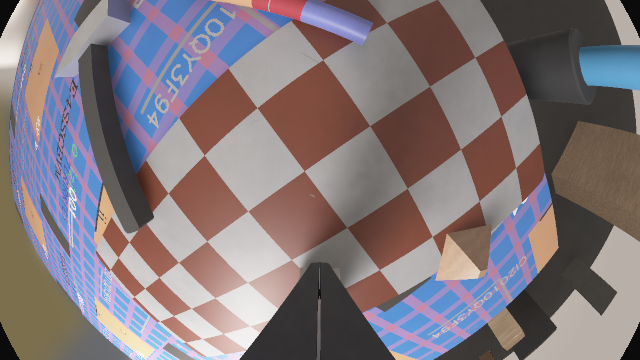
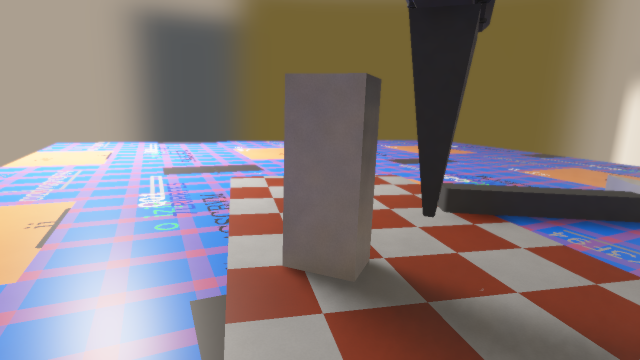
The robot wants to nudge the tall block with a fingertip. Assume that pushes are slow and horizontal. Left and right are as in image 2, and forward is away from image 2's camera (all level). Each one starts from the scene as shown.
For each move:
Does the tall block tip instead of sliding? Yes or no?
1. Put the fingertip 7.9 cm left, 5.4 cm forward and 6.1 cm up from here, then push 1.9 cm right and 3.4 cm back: Yes
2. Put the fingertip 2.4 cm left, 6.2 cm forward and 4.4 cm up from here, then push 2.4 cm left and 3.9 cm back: Yes
